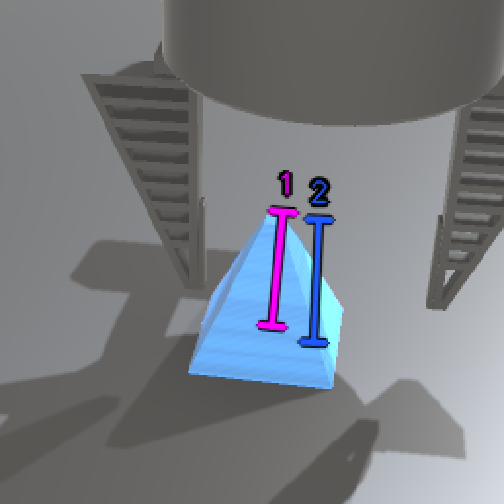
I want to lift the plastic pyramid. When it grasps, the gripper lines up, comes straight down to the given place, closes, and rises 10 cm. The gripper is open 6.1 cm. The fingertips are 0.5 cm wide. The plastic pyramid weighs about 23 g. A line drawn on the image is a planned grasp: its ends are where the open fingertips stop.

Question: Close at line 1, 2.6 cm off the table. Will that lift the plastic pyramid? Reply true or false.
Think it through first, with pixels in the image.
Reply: Open fingertips: [271, 326] and [283, 211]
Way in: clear.
The fingers overlap it by 1.4 cm from their tips.
Width at the pads: 1.6 cm
Once gripped, the pads press on it about 25° from head-on.
Weight: about 23 g
Center of mass: [269, 307], 0.2 cm horizontally from the middle of where it's gripped
The pads can hold that.
Answer: true
